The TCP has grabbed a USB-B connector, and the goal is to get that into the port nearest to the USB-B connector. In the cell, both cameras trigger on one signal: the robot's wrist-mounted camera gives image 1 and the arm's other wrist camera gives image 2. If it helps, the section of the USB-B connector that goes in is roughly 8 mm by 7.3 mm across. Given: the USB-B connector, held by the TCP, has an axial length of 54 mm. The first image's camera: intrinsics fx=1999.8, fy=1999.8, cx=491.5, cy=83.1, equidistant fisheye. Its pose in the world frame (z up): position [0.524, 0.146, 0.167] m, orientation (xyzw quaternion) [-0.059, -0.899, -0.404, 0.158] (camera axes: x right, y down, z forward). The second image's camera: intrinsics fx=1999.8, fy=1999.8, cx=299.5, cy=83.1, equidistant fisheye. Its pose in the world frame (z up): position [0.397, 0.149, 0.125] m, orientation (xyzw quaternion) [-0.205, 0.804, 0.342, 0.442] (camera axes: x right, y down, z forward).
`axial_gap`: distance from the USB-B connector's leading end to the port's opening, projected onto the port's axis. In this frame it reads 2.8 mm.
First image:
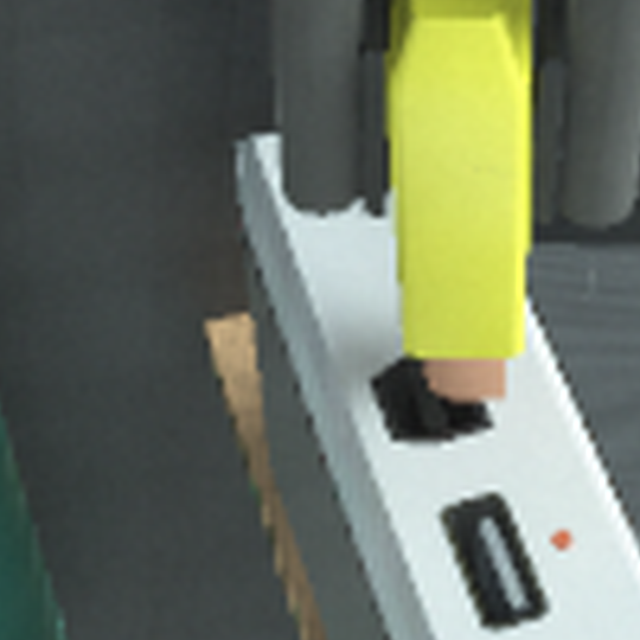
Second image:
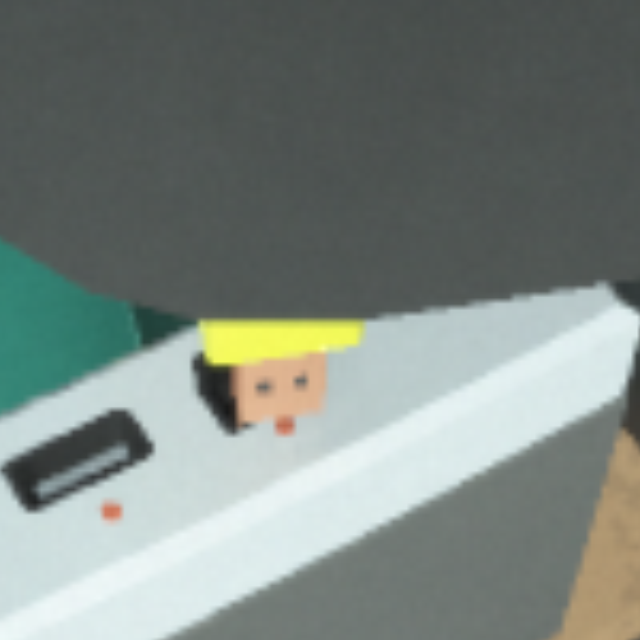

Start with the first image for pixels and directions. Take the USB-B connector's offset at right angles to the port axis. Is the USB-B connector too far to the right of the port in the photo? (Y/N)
Y
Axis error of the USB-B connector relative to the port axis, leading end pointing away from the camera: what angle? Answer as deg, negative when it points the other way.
1
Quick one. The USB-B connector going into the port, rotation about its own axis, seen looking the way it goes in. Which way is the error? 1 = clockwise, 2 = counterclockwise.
1
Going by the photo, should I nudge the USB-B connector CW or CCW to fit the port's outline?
Nudge it 20° CCW.
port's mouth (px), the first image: (428, 397)
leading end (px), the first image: (466, 367)
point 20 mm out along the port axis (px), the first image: (427, 276)
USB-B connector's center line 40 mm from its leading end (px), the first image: (461, 95)
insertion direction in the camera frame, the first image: [-0.02, 0.67, 0.74]
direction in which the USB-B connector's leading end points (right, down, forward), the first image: [0.00, 0.66, 0.75]
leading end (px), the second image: (275, 388)
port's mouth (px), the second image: (249, 377)
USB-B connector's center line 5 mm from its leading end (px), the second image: (275, 357)
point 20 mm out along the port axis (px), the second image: (250, 251)
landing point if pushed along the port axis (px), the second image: (274, 404)
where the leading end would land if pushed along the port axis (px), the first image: (466, 382)
